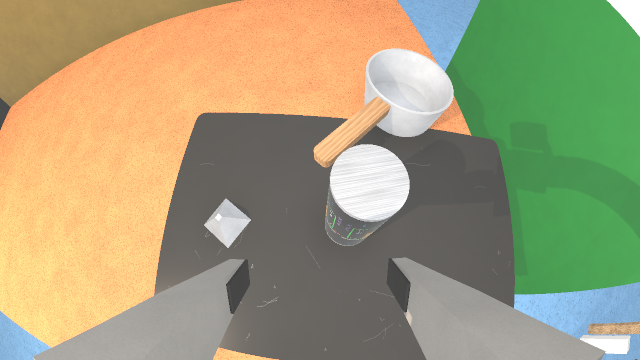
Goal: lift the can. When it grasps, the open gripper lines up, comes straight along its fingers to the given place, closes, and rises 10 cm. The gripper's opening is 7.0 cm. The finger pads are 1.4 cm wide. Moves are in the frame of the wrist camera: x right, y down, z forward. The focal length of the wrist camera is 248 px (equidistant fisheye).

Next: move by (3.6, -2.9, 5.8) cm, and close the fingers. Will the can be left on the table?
No

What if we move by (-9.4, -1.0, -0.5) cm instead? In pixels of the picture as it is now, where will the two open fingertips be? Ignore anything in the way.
(109, 239) and (201, 251)

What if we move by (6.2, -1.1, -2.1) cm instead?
(383, 267) and (510, 249)
